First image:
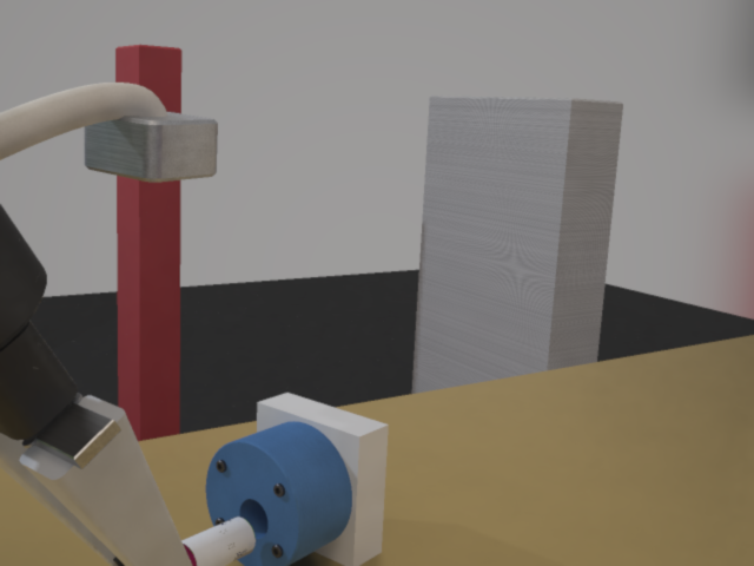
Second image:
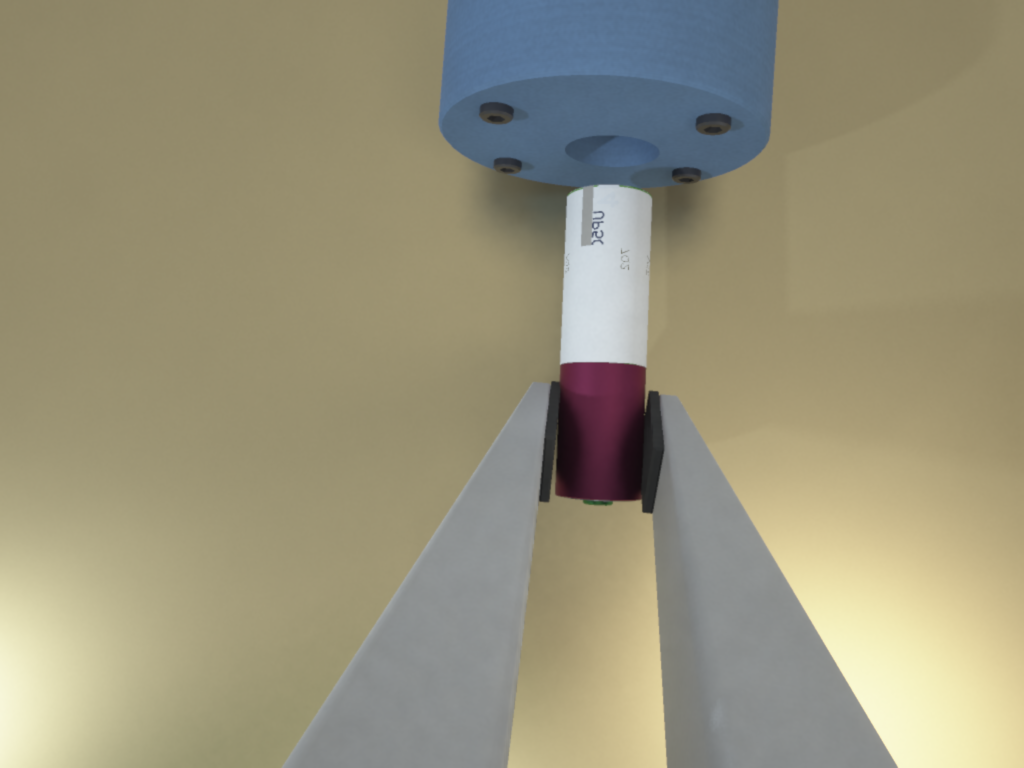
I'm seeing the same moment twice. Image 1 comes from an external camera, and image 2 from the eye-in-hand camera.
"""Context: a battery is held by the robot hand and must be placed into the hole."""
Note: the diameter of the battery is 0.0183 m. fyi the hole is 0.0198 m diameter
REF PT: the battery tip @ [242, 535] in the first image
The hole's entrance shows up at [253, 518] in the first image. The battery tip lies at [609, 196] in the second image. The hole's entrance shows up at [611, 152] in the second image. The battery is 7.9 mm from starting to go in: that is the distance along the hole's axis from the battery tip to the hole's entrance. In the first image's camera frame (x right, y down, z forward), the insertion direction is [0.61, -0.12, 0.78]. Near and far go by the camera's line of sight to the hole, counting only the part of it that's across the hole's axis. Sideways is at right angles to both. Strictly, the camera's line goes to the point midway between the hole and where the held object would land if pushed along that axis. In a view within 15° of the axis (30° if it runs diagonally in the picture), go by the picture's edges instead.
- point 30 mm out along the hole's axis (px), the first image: [206, 540]
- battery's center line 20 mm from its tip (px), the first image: [211, 549]
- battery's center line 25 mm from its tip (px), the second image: [605, 310]
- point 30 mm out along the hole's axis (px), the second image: [601, 293]
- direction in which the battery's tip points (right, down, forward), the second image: [0.05, -1.00, 0.07]
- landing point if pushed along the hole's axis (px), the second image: [611, 160]
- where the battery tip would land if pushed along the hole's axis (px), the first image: [254, 529]
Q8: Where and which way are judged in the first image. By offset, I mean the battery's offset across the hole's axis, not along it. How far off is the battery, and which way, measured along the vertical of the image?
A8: 4.9 mm toward the bottom
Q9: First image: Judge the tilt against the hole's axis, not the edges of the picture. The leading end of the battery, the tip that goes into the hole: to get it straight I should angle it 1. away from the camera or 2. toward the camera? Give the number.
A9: 2
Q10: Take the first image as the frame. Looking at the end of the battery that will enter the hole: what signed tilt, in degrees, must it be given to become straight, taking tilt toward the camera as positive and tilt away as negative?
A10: 3°
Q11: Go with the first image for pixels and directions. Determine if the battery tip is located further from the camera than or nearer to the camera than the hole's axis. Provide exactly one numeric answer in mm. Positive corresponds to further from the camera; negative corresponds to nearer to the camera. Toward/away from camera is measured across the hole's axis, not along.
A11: 3.0
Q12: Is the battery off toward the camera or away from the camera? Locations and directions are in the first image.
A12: away from the camera
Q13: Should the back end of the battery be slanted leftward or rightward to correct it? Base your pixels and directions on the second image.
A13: It should be slanted leftward.
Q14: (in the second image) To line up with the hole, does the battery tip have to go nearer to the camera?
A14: yes
